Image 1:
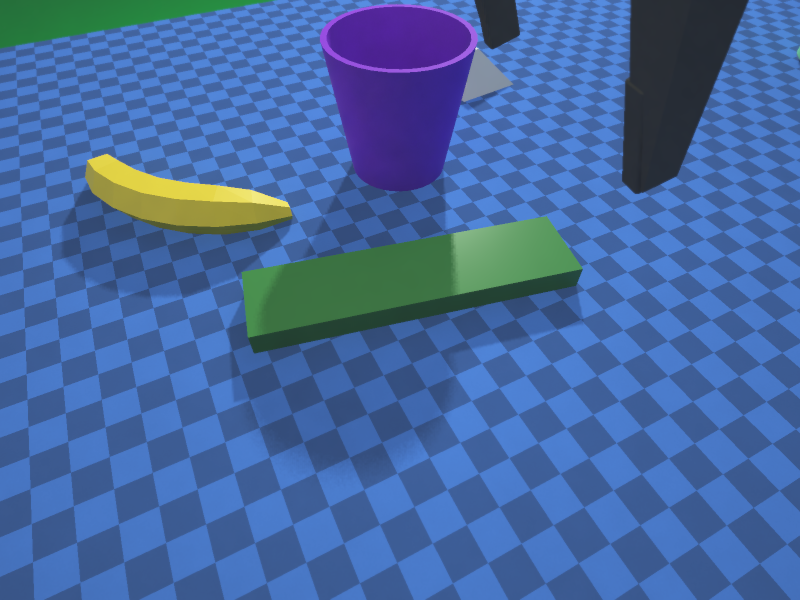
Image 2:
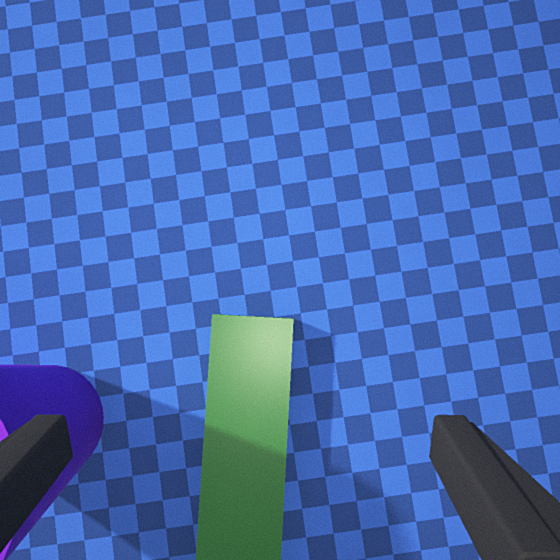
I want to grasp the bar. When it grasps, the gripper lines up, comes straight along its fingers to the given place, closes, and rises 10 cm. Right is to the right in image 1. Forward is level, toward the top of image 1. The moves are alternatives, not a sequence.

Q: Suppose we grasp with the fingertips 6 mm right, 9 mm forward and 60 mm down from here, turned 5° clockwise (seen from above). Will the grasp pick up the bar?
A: No

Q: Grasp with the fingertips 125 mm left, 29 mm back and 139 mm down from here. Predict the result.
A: A finger hits the table on the way in.

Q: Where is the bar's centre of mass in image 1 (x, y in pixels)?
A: (412, 279)
